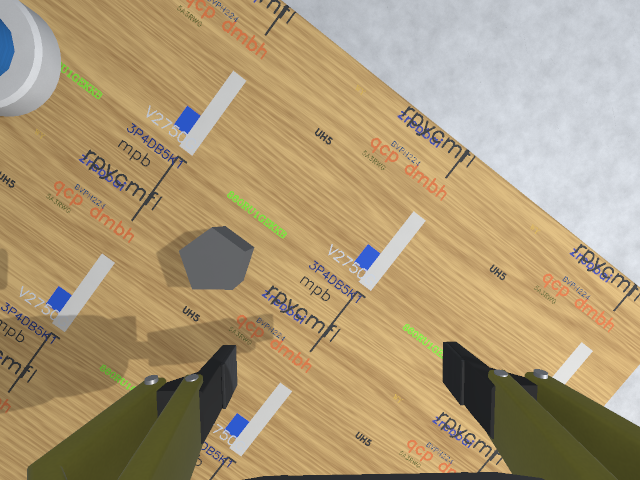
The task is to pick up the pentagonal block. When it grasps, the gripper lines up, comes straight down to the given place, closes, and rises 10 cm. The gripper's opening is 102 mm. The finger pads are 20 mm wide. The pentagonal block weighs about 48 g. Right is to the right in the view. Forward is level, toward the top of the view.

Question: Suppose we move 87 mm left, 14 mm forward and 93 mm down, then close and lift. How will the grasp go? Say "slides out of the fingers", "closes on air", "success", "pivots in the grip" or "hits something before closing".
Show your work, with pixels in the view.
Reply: Open fingertips: [157, 291] and [286, 289]
Their height above the table: 19 mm
Way in: clear.
The fingers overlap it by 16 mm from their tips.
Width at the pads: 32 mm
Once gripped, the pads press on it about 20° from head-on.
Weight: about 48 g
Center of mass: [219, 258], 19 mm horizontally from the middle of where it's gripped
The pads can hold that.
Answer: success
